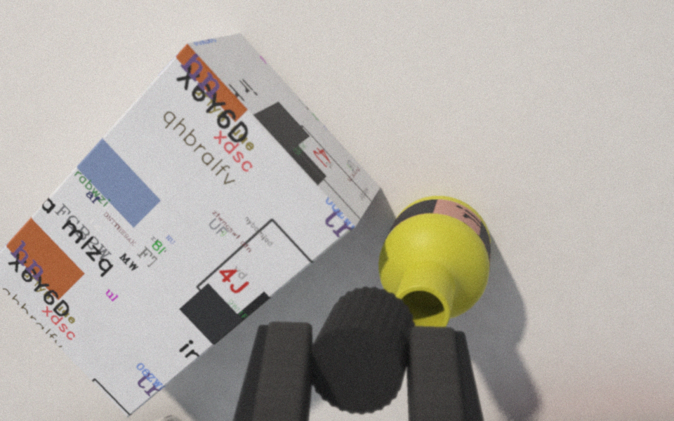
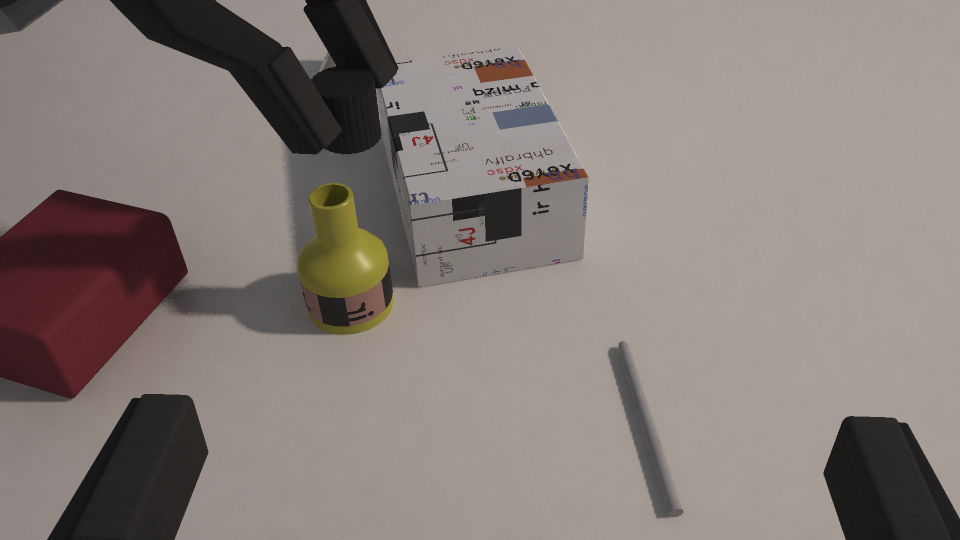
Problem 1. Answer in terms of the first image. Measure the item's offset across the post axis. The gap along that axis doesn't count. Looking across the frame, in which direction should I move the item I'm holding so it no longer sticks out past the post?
To the right.
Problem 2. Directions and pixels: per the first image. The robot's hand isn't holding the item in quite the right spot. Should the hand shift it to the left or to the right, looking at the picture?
It should shift it to the right.
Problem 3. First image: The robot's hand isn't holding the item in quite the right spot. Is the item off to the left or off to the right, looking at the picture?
It's off to the left.
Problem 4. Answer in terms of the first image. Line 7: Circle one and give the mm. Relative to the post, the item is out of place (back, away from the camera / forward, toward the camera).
Forward, toward the camera, 2.0 mm
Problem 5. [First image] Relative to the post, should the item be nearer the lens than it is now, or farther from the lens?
Farther
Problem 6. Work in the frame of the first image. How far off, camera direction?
2.0 mm too close to the camera.
